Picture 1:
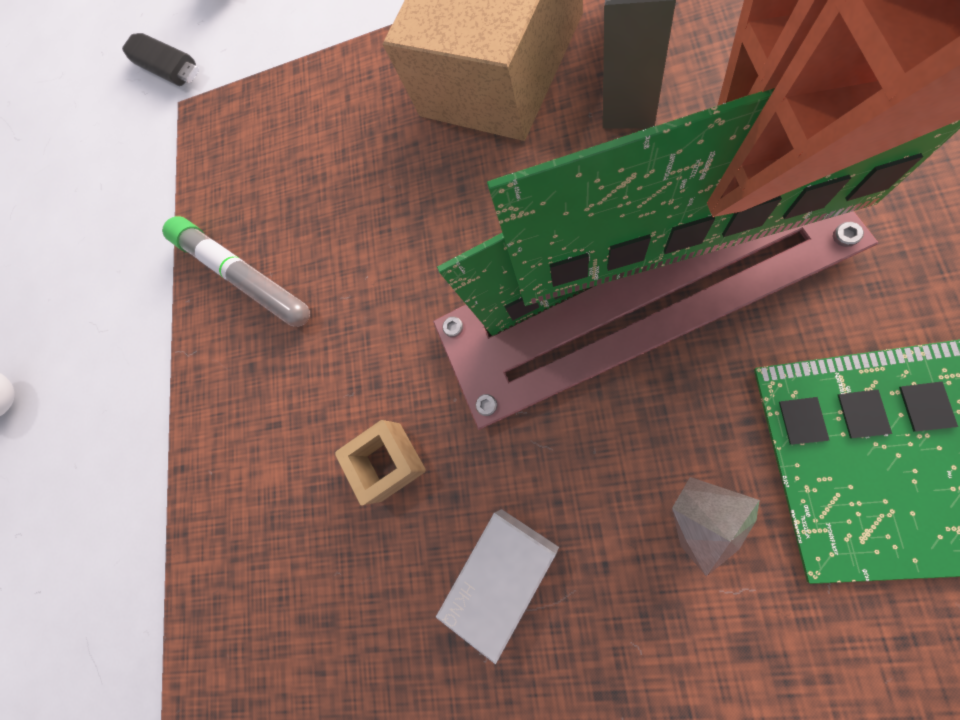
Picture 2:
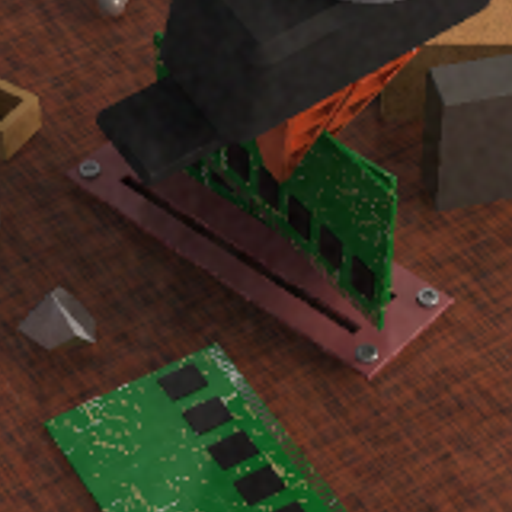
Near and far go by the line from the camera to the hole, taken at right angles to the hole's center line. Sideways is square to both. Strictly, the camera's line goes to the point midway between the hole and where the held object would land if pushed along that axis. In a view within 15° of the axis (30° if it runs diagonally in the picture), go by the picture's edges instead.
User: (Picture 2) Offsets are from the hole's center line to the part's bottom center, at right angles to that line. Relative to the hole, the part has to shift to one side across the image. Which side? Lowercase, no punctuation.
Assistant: left
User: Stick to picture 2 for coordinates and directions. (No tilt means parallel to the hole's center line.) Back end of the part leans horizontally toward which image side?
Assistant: Right
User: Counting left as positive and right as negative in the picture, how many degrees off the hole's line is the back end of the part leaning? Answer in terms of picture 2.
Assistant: -2.4°
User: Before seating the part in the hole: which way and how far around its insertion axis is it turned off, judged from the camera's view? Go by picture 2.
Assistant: clockwise 10.1°
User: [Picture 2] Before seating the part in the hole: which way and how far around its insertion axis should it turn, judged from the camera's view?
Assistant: counterclockwise 10.1°
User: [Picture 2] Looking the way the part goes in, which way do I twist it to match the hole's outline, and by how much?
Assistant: Counterclockwise, 10.1°
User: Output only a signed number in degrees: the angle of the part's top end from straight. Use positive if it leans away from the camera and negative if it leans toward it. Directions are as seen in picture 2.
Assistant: -1.6
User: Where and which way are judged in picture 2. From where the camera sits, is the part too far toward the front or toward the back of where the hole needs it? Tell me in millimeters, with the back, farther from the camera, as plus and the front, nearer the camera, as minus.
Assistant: -5.0 mm
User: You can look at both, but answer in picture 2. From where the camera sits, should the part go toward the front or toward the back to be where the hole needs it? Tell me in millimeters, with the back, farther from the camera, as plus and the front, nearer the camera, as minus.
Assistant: +5.0 mm
